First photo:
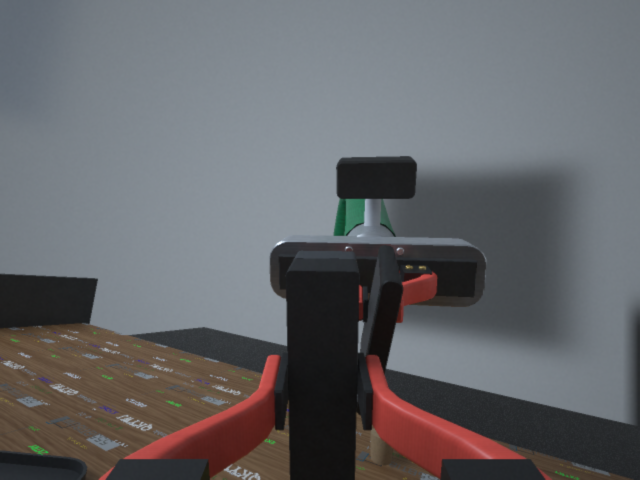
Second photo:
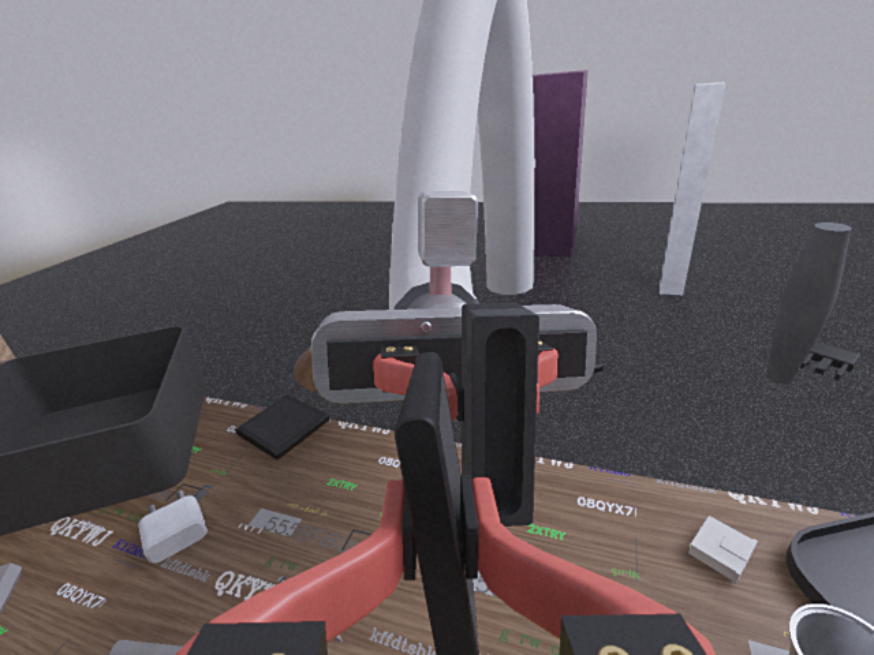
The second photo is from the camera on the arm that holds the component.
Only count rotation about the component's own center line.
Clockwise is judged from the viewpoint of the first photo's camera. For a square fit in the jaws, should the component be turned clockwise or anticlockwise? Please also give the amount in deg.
8.7° anticlockwise
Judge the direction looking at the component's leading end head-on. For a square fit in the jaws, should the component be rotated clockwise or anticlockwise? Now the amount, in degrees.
8.7° anticlockwise
